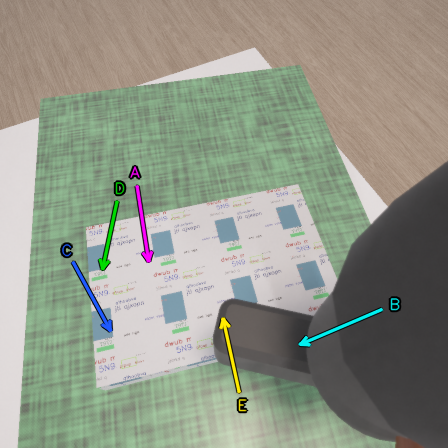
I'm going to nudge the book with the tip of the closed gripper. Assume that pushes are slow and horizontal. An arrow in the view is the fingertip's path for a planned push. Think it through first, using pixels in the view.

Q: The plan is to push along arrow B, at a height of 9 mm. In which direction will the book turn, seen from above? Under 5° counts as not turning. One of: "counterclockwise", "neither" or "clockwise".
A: Center of mass: (211, 276)
Path: (381, 309) to (300, 344)
Looking along the push, its line passes 78 mm left of the center of mass.
Pushing on the left turns it clockwise.
Answer: clockwise
